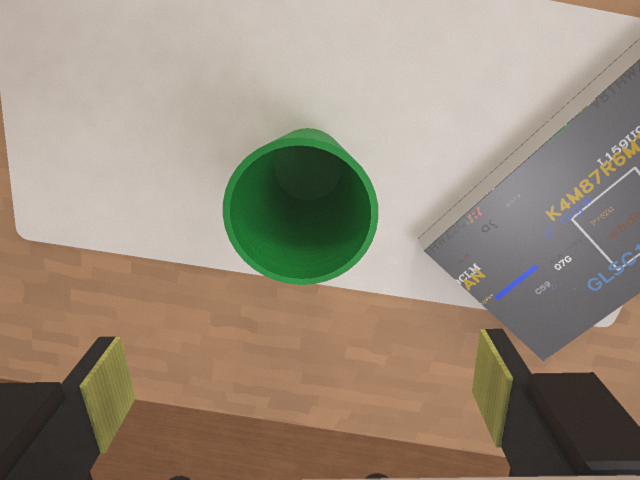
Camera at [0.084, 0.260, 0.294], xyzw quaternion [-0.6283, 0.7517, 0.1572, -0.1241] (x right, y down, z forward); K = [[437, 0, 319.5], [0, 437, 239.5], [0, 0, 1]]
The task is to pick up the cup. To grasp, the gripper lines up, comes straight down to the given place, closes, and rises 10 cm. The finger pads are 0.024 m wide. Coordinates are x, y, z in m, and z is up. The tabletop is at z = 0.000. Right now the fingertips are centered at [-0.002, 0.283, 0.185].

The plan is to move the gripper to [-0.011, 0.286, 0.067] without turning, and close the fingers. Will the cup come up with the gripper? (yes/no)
yes
